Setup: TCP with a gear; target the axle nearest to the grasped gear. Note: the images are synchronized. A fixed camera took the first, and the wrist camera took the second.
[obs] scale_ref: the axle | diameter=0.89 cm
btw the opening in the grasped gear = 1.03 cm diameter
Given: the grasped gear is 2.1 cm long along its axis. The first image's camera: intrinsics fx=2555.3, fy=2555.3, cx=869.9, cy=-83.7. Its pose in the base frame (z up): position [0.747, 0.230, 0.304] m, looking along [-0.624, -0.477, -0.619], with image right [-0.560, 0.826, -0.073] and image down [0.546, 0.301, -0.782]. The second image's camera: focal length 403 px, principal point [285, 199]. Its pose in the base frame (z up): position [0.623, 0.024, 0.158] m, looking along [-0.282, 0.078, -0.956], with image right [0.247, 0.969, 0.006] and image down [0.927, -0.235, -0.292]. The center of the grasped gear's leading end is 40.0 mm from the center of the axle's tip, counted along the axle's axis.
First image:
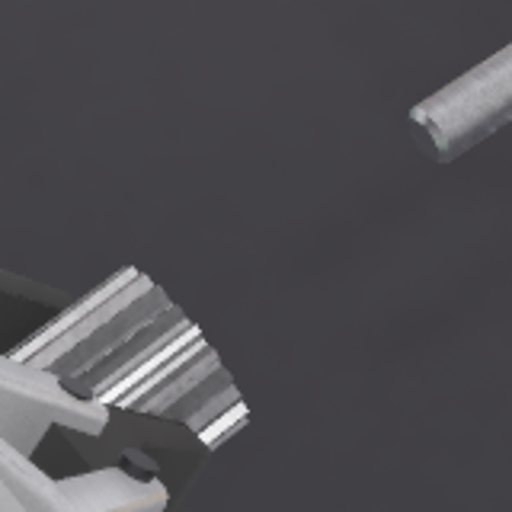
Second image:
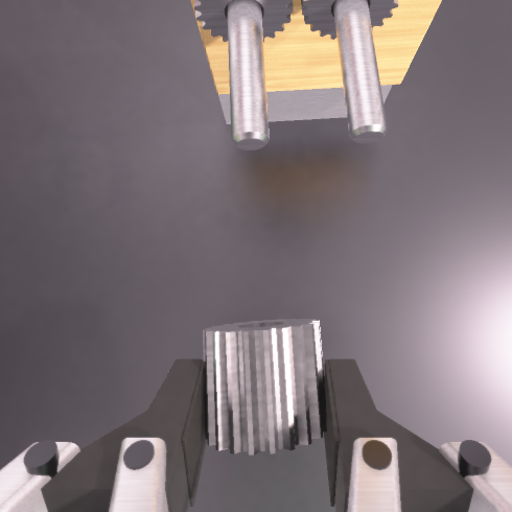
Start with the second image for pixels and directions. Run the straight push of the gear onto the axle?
Not yet. Swing the gear's back end 5° toward the camera, pivoting on its leading end. Shift the gear 0.5 mm left and 6.8 mm toward the camera. Then slide it straight on.
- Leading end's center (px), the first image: [185, 345]
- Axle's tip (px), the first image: [423, 140]
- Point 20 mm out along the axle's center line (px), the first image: [301, 221]
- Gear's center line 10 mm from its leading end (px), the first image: [120, 395]
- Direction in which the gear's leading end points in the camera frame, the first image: [0.69, -0.55, 0.48]
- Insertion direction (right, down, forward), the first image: [0.70, -0.48, 0.53]
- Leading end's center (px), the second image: [261, 324]
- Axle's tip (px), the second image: [250, 144]
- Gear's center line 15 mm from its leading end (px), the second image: [265, 398]
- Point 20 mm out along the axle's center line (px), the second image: [254, 228]
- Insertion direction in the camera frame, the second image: [-0.07, -0.95, 0.29]
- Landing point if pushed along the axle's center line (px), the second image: [253, 156]
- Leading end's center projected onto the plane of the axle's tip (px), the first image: [433, 177]
